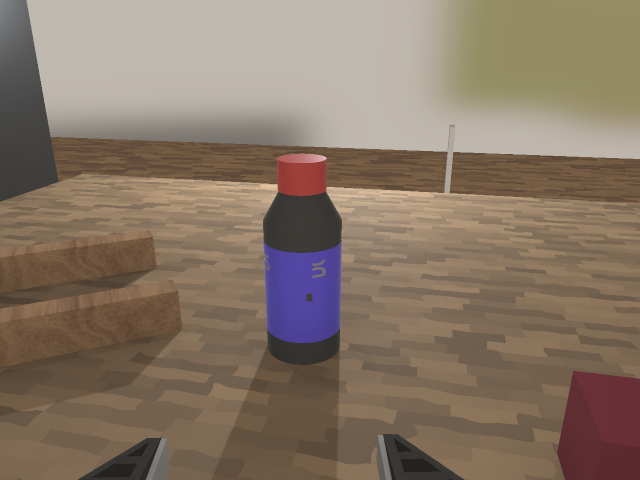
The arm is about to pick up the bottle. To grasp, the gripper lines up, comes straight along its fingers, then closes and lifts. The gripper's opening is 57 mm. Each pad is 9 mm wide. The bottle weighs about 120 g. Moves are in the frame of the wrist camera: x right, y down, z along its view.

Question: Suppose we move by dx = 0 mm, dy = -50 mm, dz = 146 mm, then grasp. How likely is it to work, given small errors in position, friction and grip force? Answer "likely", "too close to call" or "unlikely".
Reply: unlikely
